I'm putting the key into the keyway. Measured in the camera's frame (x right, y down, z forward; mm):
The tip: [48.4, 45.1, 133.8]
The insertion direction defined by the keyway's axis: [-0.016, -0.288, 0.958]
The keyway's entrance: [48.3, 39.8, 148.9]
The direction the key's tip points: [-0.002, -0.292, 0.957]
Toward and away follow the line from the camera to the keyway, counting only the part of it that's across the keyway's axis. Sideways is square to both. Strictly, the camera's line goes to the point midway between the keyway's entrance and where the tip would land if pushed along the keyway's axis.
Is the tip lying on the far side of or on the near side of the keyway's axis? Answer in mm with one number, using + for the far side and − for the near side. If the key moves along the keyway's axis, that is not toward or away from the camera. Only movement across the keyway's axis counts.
0.6

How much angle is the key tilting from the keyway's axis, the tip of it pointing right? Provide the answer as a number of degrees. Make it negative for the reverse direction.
0.8

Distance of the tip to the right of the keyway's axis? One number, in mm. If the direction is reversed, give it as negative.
-0.6
